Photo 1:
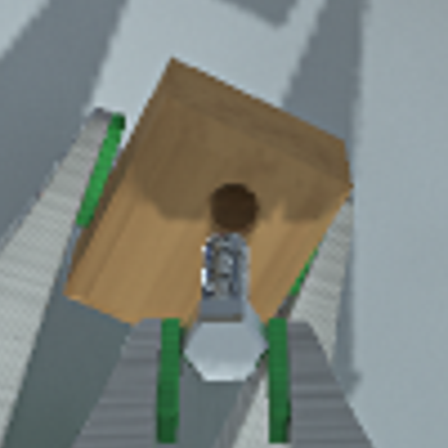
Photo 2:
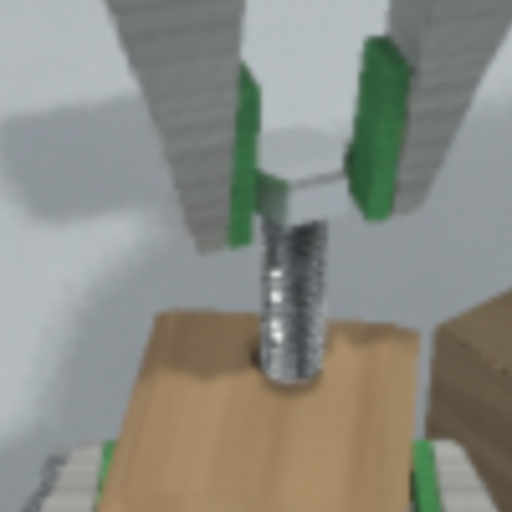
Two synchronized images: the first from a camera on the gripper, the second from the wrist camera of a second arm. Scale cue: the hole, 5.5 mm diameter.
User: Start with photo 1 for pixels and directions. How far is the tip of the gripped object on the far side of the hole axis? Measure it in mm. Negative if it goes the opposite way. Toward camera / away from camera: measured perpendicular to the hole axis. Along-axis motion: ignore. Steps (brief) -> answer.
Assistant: Photo 1: tip at [226, 250], hole at [234, 210]
Photo 2: tip at [292, 364], hole at [284, 352]
Let g be the gap along the axis, d the offset away from photo 1's camera, and s the offset to the right in photo 1
s ≈ -0.9 mm
In photo 1 it looks 4.4 mm out along the axis: 0.43 g + 0.9 d + 0.01 s = 4.4
In photo 2 it looks -0.9 mm out along the axis: 0.79 g - 0.57 d + 0.22 s = -0.9
Solving: g = 2.0 mm, d = 4.0 mm
Answer: 4.0
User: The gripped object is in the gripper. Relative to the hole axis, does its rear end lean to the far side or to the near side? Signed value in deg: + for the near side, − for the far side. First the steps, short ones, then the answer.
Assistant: If it were straight, the gripped object would be seen about 28° from end-on
It's seen about 30° from end-on
Its rear end leans 30 - 28 = 2° to the far side, so its tip points to the near side
Answer: -2
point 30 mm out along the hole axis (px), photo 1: [234, 356]
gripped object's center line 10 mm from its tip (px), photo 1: [225, 298]
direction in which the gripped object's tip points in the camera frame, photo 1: [0.01, -0.59, 0.81]
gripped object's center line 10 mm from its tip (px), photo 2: [294, 262]
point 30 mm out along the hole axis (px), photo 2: [286, 16]
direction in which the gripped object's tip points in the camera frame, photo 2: [0.00, 0.70, 0.71]
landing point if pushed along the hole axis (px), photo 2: [292, 383]
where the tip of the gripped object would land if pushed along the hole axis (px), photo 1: [226, 242]
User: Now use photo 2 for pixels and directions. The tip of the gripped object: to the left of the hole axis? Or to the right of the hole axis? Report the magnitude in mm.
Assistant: right, 0.7 mm
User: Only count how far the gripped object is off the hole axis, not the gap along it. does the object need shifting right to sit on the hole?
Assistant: no
